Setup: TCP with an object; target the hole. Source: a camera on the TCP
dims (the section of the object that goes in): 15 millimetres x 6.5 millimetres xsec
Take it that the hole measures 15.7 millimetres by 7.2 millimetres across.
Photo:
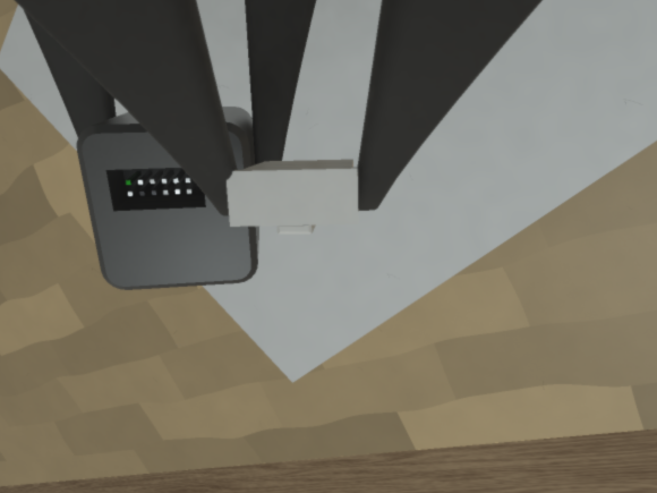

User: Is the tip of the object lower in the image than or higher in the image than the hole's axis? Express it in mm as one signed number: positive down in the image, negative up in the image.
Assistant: -1.5
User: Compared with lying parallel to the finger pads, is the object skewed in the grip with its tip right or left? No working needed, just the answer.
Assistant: Right
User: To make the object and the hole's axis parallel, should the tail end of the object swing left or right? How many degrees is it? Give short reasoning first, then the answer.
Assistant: Tip at [310, 179]
20 mm back along its center line: [296, 194]
If it were straight, that would be at [322, 211]
The difference has a component of 25.4 px left
At about 7.44 px/mm, that's 25.4 / 7.44 = 3.4 mm
Its tail end leans asin(3.4 / 20) = 10° that way, so its tip points right
So: Right, 10°
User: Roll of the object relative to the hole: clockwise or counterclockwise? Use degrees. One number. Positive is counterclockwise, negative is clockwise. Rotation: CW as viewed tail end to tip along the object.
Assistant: 1
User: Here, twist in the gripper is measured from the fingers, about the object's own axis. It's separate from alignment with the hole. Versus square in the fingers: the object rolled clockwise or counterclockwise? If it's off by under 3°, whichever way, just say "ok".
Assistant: ok
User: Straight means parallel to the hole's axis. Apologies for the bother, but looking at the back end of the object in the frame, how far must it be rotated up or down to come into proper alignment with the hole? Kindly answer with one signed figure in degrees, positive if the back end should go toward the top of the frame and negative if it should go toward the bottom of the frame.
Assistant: -7°
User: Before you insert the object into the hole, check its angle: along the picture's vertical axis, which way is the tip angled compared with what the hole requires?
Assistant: Down
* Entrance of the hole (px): [157, 189]
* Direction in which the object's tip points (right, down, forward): [0.04, -0.25, 0.97]
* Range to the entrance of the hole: 9.2 cm
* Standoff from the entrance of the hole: 2.8 mm
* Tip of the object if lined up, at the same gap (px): [153, 193]
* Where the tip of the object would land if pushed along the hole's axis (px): [308, 175]
